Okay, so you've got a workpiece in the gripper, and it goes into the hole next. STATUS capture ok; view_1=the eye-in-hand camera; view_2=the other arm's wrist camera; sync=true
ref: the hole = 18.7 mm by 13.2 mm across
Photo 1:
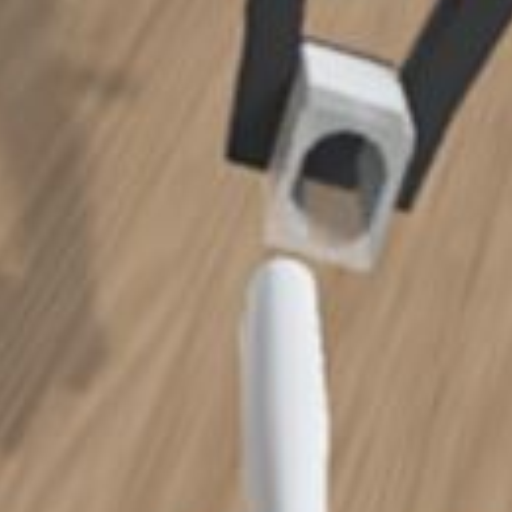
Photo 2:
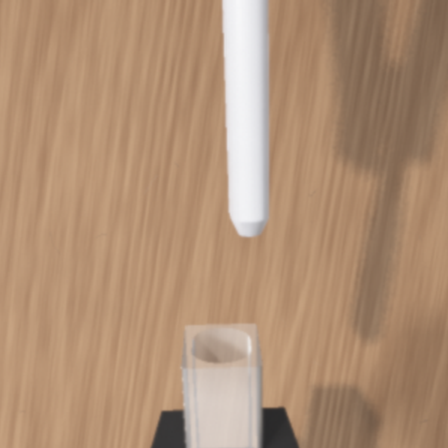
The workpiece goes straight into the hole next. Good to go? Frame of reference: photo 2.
Not yet. Move the workpiece 7 mm left and 10 mm toward the camera. Then push it straight in.
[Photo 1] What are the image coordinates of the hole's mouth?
(338, 189)
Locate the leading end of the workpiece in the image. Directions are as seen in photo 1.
(276, 294)
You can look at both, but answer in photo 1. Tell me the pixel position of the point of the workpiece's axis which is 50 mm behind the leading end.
(285, 465)
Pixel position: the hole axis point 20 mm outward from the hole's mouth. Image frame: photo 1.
(344, 237)
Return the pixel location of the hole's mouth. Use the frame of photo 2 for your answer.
(221, 344)
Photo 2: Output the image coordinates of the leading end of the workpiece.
(249, 231)
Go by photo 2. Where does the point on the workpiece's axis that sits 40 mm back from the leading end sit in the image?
(245, 32)
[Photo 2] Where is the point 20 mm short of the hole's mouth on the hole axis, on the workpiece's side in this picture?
(218, 260)
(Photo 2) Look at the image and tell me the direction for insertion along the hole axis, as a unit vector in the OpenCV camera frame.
[0.03, 0.89, 0.45]
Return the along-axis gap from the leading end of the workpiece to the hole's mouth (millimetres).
23 mm
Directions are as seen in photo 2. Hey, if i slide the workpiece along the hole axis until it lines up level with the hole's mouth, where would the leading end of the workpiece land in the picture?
(250, 326)
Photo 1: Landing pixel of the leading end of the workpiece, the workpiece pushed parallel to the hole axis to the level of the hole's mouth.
(274, 234)
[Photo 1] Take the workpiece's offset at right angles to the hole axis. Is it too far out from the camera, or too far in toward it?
Too far out from the camera, 6 mm.
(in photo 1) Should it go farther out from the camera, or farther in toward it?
Farther in toward the camera, 6 mm.
